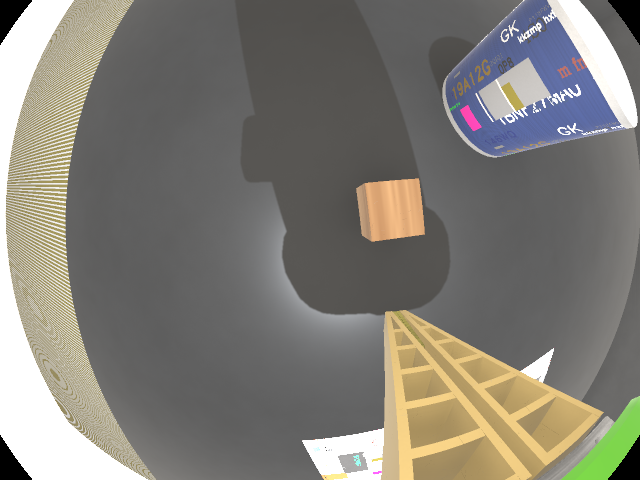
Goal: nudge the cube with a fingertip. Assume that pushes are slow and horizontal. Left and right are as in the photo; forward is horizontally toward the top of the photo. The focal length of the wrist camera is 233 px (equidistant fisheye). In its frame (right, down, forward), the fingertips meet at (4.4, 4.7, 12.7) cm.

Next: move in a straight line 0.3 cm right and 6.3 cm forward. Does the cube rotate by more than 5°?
Yes.

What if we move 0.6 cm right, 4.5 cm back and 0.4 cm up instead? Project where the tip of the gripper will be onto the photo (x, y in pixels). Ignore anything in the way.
(396, 380)

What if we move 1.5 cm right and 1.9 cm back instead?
(413, 344)

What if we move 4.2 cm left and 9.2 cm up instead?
(325, 476)
